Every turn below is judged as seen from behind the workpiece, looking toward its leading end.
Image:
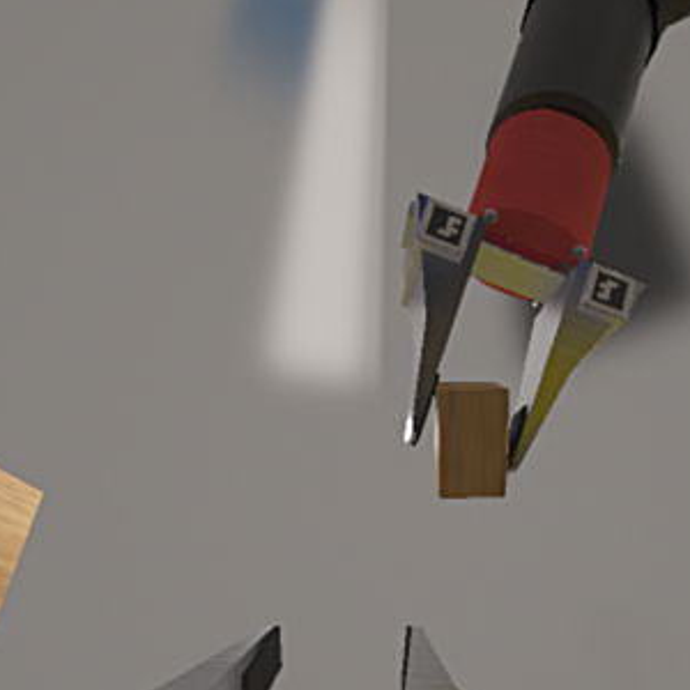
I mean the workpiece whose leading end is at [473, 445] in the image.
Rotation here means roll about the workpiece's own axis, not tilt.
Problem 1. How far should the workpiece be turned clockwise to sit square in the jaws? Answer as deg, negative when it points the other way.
-20
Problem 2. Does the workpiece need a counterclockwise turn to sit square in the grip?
yes
